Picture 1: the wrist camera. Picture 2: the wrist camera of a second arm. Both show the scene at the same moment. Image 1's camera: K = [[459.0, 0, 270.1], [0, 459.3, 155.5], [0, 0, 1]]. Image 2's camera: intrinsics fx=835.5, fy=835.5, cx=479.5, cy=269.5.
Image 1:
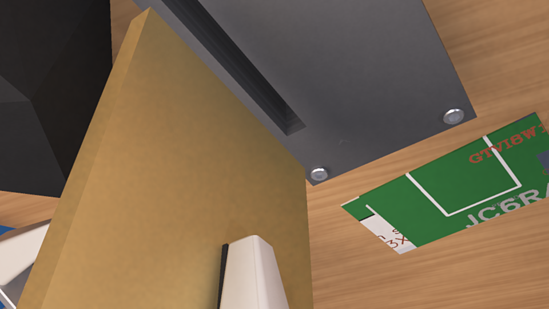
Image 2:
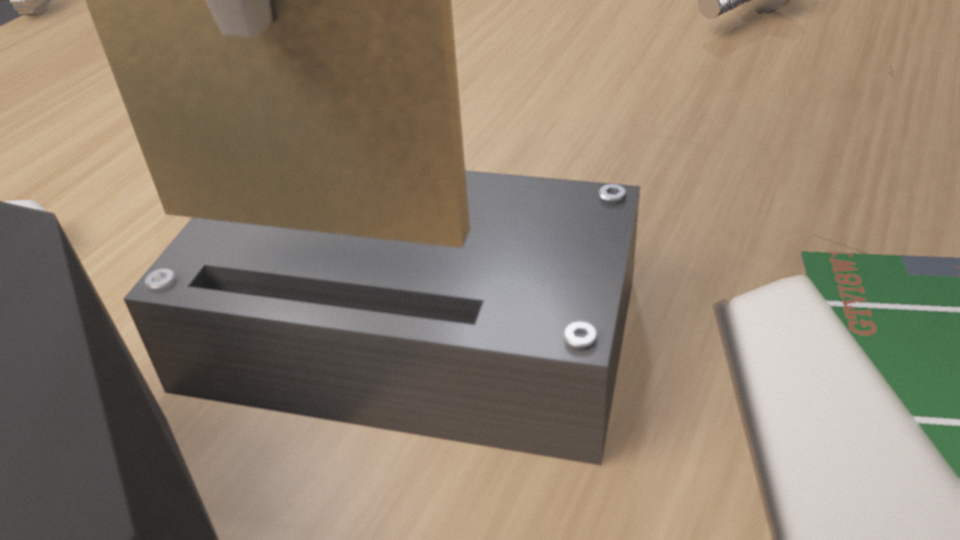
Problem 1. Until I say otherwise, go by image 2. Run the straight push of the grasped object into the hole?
Yes. It's lined up and straight, so guide it straight in.
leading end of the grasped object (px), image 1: [231, 105]
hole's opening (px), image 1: [236, 63]
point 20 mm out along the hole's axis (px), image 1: [231, 114]
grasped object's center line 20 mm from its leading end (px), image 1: [225, 168]
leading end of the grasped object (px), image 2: [313, 222]
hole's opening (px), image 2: [331, 293]
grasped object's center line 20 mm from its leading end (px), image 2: [290, 126]
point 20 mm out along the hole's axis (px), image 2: [312, 209]
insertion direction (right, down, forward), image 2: [0.06, 0.77, 0.64]
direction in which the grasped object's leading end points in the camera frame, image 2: [0.06, 0.76, 0.65]
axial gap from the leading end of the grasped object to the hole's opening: 17 mm
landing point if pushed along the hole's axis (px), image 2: [329, 292]
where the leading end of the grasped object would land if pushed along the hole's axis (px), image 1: [235, 62]

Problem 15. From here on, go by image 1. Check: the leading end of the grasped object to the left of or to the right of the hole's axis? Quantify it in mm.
0 mm
